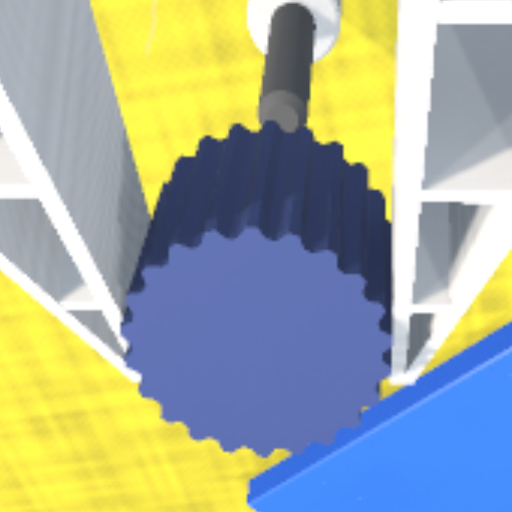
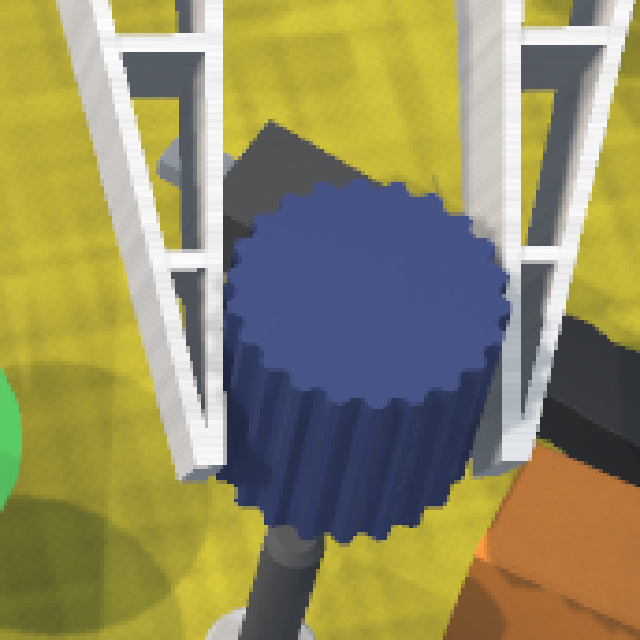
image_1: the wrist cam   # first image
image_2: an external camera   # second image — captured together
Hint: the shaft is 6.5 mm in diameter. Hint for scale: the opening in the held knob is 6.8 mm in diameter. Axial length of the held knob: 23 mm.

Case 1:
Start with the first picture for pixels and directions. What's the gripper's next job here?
Swing the held knob's rear end 5° away from the camera, pivoting on its leading end. Shift the held knob 1 mm left and 1 mm towards the camera. Then slide it straight on.
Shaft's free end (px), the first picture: (282, 119)
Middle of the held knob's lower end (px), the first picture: (274, 236)
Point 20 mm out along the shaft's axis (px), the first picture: (272, 205)
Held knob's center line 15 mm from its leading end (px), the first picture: (264, 307)
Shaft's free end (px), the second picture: (297, 535)
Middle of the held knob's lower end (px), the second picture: (335, 431)
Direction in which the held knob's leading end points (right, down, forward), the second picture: [0.03, 0.46, 0.89]
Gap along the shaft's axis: 24 mm
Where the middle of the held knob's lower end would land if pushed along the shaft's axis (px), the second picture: (302, 546)
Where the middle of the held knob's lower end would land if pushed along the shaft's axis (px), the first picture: (286, 129)
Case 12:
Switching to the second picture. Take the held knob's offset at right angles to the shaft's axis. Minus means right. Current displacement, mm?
-1 mm
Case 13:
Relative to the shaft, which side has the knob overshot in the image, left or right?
Right
